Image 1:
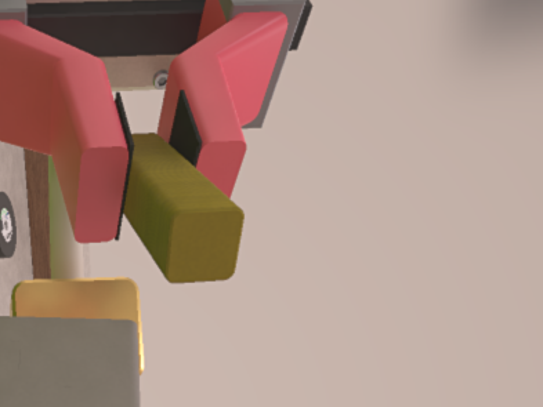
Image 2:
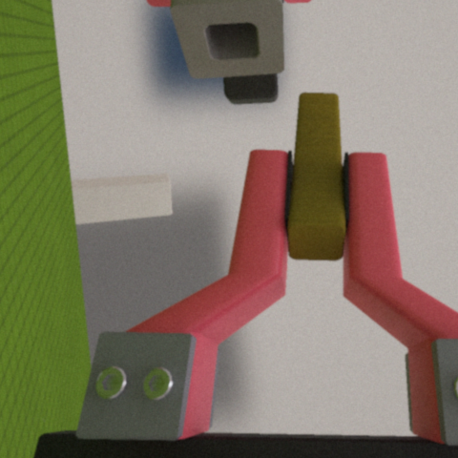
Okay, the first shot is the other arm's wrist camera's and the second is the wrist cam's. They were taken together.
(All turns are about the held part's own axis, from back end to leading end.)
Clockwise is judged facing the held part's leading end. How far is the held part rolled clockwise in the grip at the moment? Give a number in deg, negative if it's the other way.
0.0
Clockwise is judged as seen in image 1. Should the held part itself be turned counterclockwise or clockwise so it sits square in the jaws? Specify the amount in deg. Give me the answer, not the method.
0.0 degrees
